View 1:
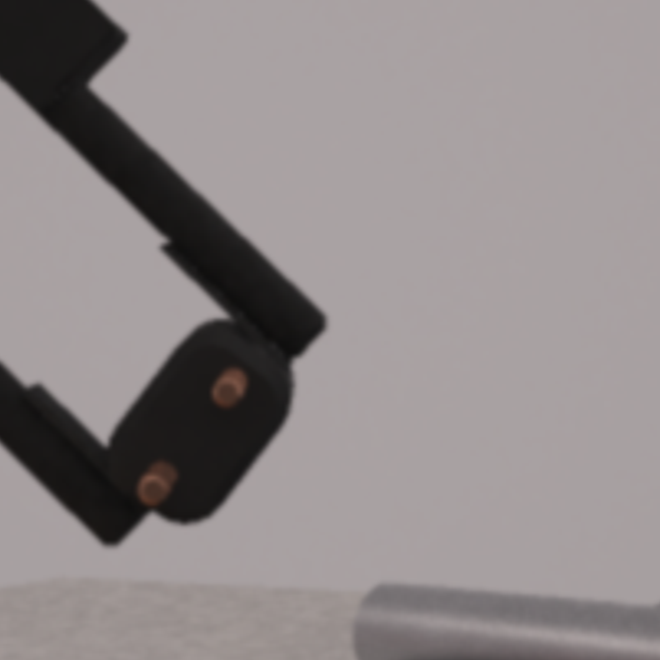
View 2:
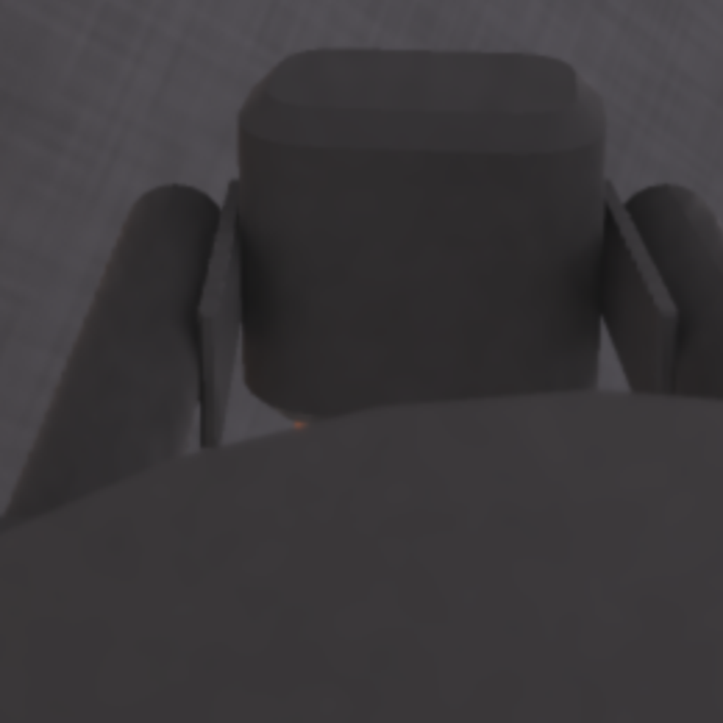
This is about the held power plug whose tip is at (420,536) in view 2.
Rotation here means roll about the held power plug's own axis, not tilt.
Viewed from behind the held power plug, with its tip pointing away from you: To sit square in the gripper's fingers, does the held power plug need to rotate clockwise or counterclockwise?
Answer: Counterclockwise

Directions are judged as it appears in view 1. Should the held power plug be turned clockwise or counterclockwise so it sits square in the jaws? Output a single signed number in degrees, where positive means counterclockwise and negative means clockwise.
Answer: -6

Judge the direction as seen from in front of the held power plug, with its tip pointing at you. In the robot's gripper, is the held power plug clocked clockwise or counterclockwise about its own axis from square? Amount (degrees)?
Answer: 6° counterclockwise
